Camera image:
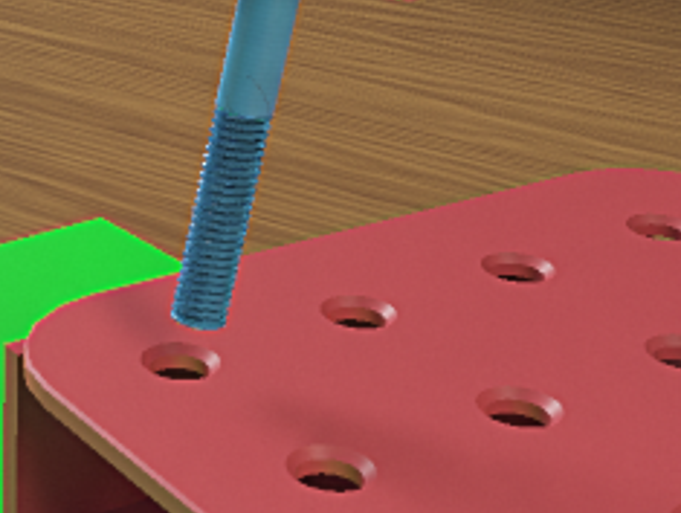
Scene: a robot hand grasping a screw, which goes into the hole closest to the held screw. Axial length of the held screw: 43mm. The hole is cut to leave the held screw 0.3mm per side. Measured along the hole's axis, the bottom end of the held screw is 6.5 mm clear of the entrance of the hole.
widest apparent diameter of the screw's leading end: 56 px
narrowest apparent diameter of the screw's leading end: 19 px
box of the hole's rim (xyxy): [149, 346, 211, 375]
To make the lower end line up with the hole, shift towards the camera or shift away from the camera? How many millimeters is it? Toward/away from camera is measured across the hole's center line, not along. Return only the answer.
away, 3.0 mm
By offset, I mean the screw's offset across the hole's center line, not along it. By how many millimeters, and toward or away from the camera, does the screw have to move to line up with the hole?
3.0 mm away from the camera.
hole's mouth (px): [180, 360]
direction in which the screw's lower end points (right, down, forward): [-0.15, 0.93, 0.32]
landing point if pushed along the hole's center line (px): [194, 375]
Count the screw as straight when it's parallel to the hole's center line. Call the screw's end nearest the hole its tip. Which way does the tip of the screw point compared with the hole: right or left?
Left
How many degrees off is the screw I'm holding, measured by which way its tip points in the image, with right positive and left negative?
-8°
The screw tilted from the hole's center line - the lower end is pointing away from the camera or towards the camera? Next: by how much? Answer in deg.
towards, 6 degrees
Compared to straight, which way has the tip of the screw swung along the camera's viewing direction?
Toward the camera
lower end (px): [197, 320]
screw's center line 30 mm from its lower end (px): [259, 41]
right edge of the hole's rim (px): [211, 363]
